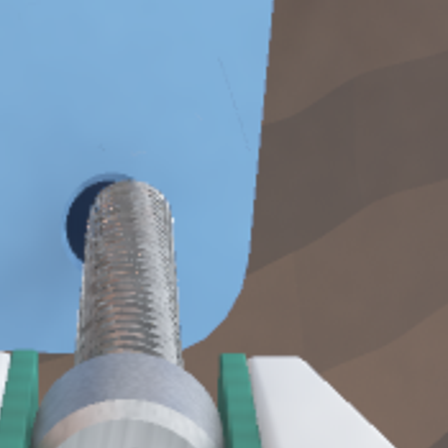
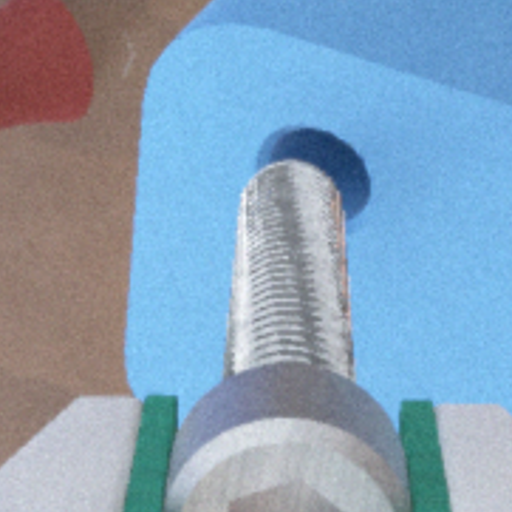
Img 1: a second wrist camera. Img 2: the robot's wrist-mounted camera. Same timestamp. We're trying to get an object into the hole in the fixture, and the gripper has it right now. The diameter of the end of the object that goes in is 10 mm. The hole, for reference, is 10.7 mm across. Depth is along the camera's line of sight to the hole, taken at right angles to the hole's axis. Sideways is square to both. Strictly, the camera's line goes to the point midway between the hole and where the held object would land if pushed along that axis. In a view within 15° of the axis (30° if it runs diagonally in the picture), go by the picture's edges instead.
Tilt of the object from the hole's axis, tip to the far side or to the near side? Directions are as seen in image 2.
Far side
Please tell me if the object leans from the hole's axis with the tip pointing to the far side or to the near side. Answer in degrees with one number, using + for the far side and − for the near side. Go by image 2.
+24
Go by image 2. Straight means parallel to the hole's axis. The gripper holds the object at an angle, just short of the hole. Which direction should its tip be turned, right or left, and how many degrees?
Right, 12 degrees
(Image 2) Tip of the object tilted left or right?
Left
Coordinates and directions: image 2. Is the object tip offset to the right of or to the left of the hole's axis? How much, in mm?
Left, 1 mm
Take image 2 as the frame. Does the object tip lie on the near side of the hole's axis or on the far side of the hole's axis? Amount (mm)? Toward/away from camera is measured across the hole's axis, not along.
Far side, 2 mm
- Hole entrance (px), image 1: [110, 226]
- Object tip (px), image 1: [130, 217]
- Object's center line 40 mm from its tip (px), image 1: [128, 392]
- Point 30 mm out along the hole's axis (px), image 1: [221, 265]
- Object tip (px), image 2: [291, 207]
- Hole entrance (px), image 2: [315, 181]
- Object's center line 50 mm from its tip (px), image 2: [287, 492]
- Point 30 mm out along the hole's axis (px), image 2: [177, 380]
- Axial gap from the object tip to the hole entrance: 3 mm
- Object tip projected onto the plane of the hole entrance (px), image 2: [303, 189]
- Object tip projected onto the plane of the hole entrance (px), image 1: [120, 214]
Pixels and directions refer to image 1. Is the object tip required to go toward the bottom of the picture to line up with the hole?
Yes
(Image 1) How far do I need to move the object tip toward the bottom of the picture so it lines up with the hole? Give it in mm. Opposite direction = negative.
+2
